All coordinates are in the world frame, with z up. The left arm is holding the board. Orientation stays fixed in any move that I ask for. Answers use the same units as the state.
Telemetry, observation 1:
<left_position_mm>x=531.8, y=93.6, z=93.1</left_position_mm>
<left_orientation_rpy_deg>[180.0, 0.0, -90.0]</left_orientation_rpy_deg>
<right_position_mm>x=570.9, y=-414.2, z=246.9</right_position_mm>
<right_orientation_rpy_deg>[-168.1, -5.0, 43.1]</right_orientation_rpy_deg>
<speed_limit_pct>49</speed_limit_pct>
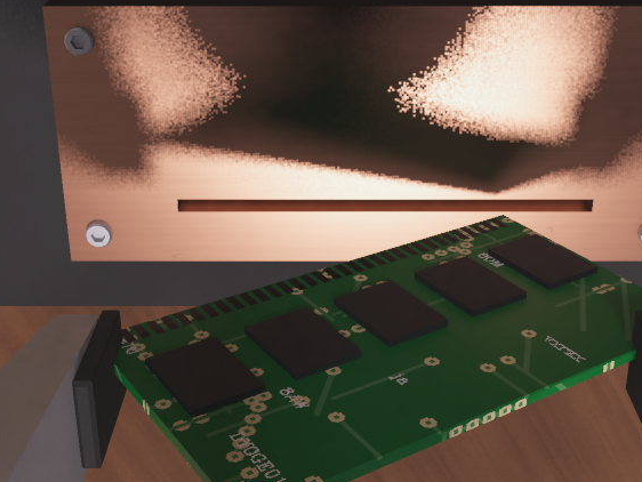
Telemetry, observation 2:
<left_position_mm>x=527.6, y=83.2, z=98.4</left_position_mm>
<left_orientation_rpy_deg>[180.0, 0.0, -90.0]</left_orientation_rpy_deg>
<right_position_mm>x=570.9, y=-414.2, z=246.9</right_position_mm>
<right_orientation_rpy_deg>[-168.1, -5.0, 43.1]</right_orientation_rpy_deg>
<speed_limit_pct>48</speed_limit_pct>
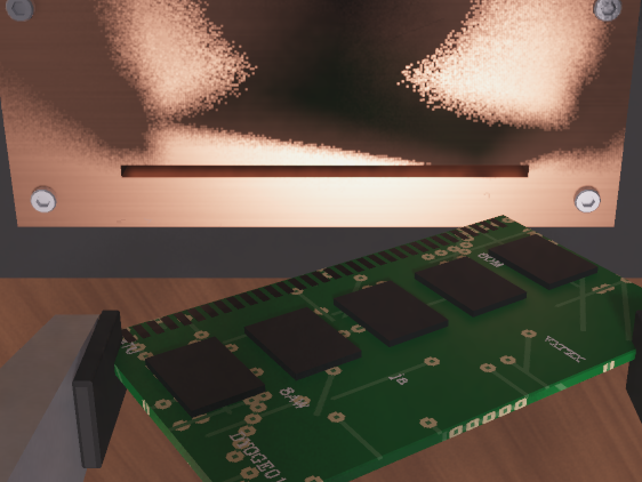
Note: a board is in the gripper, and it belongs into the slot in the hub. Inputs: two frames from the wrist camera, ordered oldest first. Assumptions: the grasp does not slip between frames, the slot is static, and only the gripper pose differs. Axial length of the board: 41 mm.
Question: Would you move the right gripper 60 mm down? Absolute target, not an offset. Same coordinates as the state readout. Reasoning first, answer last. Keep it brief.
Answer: Now at x=570.9, y=-414.2, z=246.9
Move by x=0.0, y=0.0, z=-60.0
x: 570.9 + 0.0 = 570.9
y: -414.2 + 0.0 = -414.2
z: 246.9 - 60.0 = 186.9
Final answer: x=570.9, y=-414.2, z=186.9

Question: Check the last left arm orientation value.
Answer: [180.0, 0.0, -90.0]
